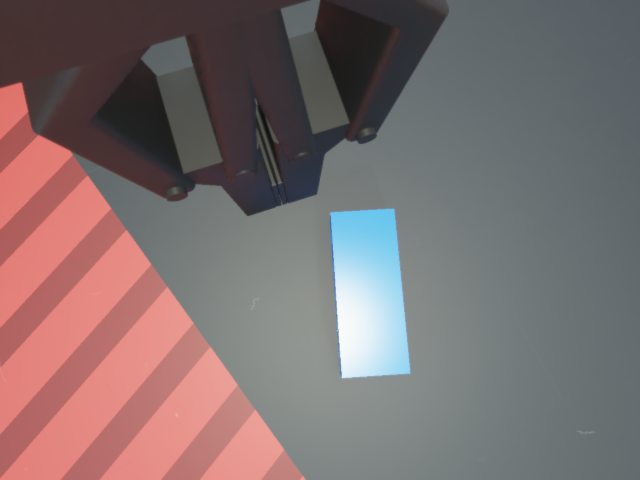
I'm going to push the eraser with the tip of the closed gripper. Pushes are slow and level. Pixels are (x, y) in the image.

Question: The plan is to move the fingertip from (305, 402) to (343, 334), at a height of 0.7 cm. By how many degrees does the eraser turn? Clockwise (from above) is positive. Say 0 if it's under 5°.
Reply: -15
